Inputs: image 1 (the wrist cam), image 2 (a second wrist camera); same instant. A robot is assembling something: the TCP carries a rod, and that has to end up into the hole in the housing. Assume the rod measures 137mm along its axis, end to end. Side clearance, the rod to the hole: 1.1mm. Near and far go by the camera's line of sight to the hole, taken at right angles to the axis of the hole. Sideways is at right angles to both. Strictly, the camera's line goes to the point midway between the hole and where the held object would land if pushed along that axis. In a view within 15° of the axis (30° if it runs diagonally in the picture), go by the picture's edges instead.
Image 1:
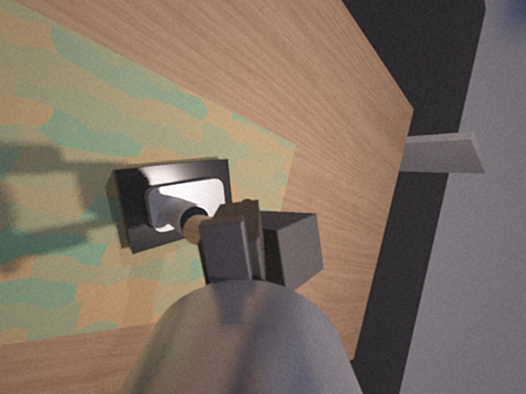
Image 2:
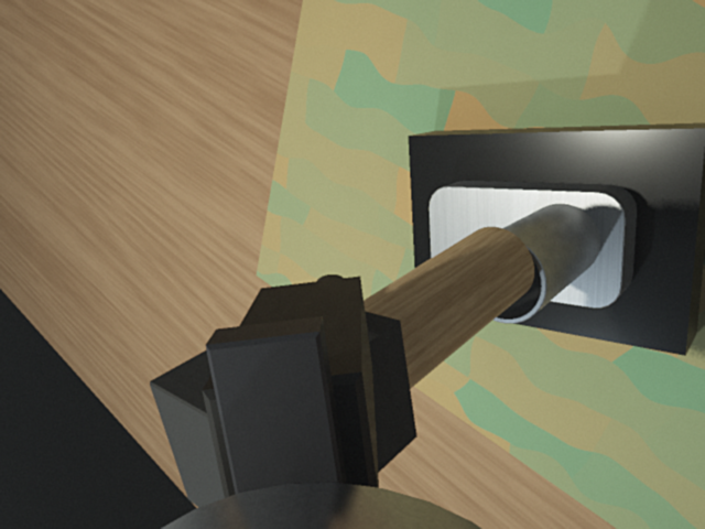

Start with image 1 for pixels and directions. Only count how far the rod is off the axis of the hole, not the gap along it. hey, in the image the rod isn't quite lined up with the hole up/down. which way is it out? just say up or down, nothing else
down
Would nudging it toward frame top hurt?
No
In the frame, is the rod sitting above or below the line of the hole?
Below
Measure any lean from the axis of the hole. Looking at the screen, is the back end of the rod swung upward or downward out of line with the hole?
upward
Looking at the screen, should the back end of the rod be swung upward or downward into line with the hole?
downward
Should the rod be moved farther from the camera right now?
No
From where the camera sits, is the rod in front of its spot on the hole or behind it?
behind
